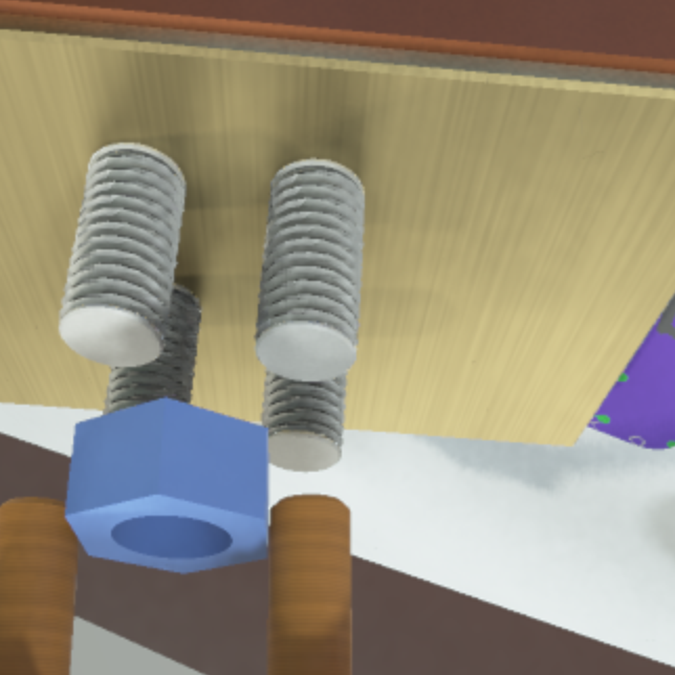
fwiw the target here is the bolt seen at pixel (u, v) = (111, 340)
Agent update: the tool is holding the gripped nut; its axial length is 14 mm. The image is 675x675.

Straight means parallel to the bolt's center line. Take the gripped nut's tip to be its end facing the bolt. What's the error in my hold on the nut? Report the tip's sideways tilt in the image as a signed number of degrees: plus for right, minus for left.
-3°
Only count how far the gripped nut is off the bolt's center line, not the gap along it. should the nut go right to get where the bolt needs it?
no
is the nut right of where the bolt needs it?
yes
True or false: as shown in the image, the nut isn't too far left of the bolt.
True
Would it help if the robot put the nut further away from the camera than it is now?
Yes
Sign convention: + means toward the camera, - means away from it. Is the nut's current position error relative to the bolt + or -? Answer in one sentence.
The error is +.
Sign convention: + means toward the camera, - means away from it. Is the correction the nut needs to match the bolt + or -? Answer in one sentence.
The correction is -.
